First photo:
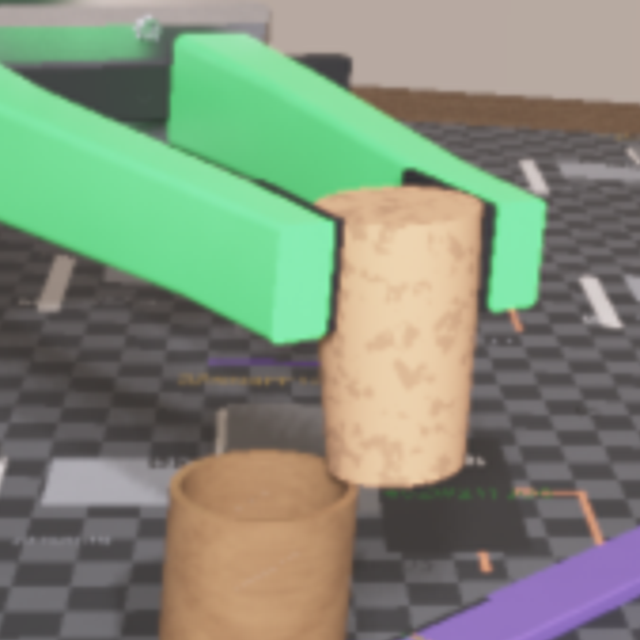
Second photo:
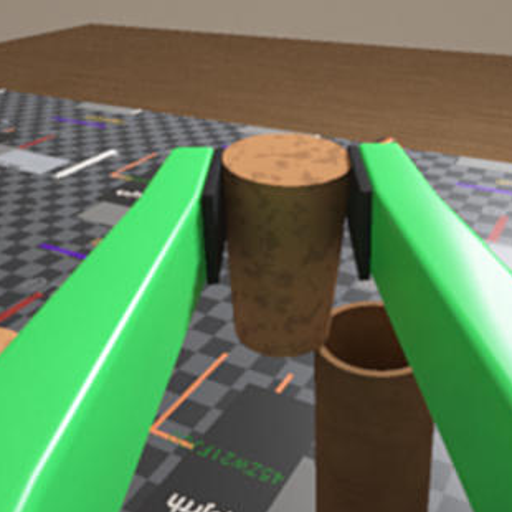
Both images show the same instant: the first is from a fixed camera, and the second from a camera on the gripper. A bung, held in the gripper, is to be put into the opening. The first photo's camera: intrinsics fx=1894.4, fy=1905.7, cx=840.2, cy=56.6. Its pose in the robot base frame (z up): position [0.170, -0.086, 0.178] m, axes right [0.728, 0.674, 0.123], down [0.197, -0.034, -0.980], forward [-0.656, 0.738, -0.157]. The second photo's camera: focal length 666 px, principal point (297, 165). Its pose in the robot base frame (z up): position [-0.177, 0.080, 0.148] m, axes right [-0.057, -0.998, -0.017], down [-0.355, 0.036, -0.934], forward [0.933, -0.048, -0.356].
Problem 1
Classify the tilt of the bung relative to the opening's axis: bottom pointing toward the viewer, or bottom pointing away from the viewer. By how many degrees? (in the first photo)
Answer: Toward, 1°
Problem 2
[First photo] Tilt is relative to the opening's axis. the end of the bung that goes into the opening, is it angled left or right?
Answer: right
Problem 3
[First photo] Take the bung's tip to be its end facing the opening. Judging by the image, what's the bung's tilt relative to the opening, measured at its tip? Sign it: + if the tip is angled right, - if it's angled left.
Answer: 4°
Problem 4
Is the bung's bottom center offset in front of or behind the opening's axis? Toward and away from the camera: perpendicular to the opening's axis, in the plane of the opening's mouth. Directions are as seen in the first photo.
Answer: Behind
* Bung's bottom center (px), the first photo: (396, 461)
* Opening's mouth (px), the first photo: (265, 484)
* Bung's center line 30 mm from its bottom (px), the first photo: (397, 267)
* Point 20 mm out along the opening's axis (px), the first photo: (275, 352)
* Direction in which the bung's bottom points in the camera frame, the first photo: [-0.04, 0.99, 0.15]
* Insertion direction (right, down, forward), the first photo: [-0.12, 0.98, 0.16]
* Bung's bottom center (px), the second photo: (282, 325)
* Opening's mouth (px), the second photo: (376, 335)
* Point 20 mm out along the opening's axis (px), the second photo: (379, 251)
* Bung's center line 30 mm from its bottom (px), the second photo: (286, 201)
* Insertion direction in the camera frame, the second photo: [0.02, 0.93, 0.36]
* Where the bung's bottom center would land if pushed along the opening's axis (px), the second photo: (282, 329)
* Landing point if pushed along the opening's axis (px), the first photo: (395, 467)
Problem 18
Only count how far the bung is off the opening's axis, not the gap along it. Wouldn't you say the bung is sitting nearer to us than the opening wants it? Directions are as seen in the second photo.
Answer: No
